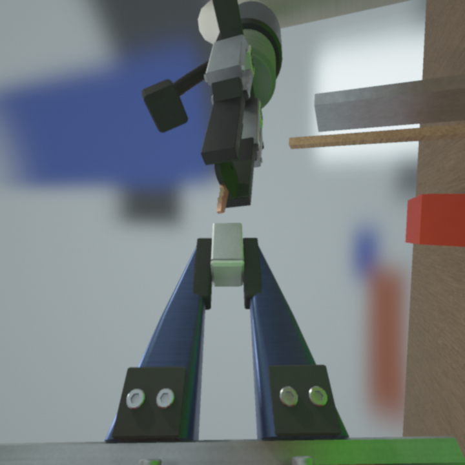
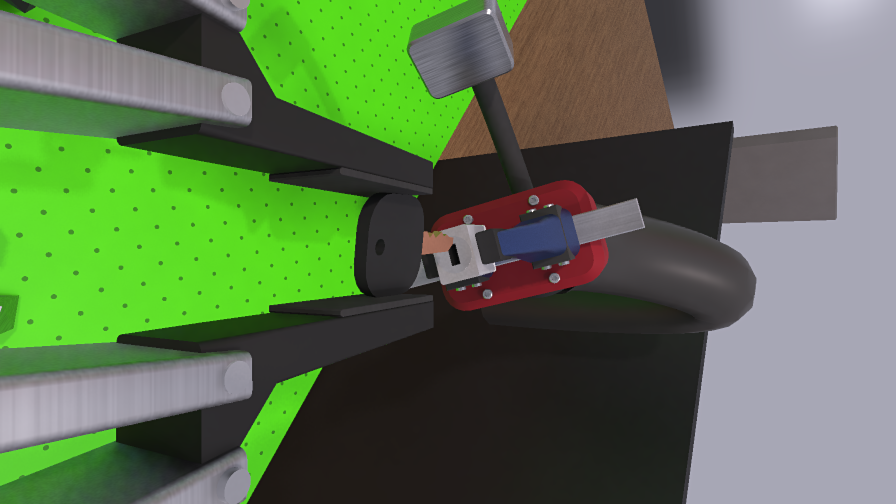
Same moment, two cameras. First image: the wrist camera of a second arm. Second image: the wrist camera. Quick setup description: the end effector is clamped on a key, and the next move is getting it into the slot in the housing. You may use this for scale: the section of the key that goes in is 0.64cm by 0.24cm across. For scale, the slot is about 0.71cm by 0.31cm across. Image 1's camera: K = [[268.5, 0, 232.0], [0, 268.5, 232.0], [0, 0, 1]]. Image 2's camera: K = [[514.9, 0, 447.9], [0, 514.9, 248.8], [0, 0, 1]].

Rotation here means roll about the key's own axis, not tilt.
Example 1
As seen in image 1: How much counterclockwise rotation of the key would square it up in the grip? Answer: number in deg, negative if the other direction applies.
-8.2
